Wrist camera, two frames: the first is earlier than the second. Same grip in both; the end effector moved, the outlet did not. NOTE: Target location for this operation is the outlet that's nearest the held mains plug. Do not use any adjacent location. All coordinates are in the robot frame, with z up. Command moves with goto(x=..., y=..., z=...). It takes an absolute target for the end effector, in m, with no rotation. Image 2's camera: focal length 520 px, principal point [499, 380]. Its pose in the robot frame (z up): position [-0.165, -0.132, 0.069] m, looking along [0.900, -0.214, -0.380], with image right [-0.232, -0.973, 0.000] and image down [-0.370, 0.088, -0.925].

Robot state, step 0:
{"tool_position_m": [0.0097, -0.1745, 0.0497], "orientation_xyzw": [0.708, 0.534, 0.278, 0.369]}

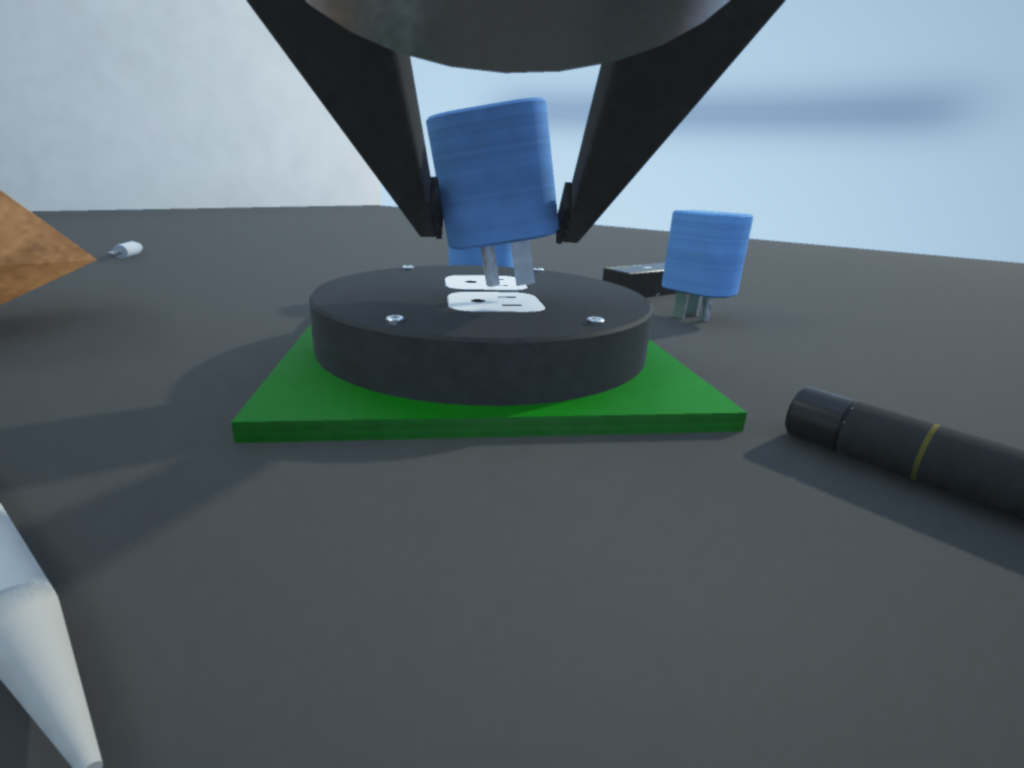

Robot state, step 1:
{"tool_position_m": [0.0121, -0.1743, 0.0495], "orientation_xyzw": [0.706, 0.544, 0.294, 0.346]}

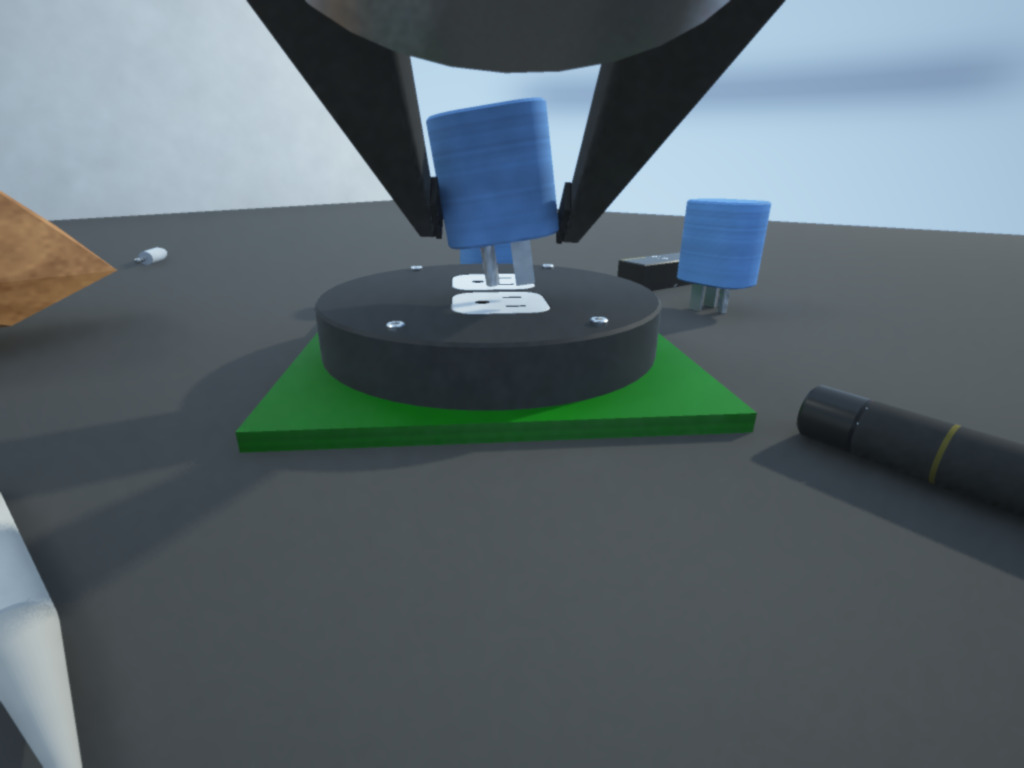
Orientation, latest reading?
[0.706, 0.544, 0.294, 0.346]
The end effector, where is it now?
[0.0121, -0.1743, 0.0495]
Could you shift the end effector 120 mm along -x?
goto(x=-0.1079, y=-0.1743, z=0.0495)
